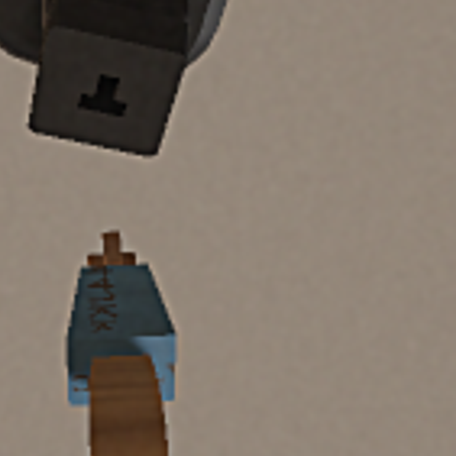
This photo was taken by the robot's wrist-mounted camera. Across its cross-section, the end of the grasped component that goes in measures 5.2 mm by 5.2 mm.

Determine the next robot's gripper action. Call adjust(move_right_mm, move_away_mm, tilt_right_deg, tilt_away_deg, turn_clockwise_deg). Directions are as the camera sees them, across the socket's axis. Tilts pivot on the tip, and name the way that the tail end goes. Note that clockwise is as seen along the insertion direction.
adjust(-2.6, 2.3, -8, -1, 12)
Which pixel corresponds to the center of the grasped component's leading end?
(111, 247)
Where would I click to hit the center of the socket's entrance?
(105, 94)
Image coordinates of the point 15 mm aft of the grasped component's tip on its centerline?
(119, 353)
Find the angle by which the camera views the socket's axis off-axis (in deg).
39 deg
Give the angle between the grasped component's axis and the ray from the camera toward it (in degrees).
46 deg
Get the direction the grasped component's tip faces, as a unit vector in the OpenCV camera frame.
[-0.07, -0.75, 0.65]
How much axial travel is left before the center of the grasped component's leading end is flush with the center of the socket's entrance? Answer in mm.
29.0 mm
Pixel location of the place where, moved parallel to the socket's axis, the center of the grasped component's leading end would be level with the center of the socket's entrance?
(127, 82)
